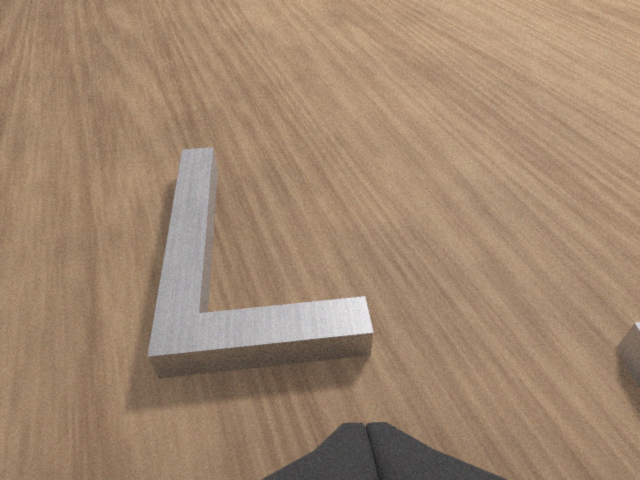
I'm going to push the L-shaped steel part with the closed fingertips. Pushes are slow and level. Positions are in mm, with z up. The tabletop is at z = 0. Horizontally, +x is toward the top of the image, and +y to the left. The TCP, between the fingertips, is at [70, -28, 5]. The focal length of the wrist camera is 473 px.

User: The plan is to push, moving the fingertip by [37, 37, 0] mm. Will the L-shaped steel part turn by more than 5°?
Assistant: No
